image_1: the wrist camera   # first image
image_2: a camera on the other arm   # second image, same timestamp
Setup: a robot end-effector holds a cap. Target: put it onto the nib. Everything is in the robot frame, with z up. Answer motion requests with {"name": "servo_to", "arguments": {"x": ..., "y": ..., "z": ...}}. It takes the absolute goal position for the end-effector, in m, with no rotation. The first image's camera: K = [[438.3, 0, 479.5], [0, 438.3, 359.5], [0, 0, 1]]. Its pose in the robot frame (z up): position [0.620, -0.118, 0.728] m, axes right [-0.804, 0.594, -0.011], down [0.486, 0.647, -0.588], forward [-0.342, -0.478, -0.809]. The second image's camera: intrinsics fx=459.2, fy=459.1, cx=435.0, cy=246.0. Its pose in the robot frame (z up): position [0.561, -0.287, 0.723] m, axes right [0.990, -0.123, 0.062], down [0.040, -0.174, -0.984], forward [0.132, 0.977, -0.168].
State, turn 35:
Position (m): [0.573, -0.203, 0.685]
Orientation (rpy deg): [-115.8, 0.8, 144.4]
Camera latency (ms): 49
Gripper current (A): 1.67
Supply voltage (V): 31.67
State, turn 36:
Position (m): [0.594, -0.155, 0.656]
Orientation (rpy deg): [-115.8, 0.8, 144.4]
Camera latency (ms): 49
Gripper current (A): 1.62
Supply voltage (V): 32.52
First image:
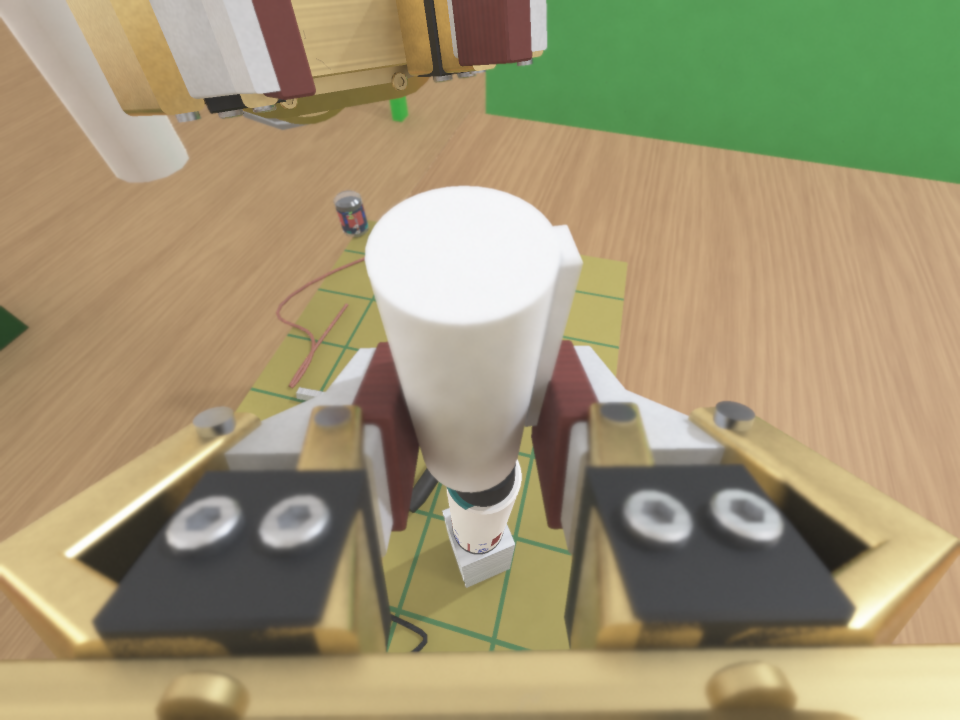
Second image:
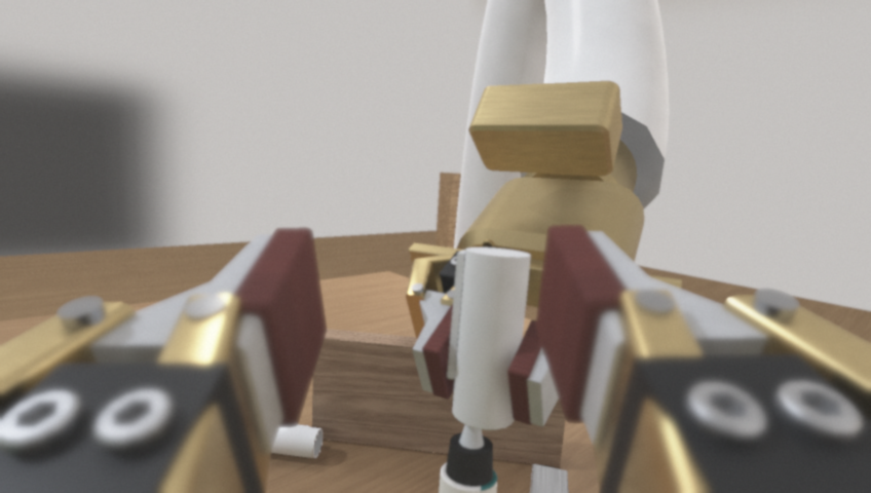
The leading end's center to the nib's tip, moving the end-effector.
{"name": "servo_to", "arguments": {"x": 0.591, "y": -0.153, "z": 0.652}}
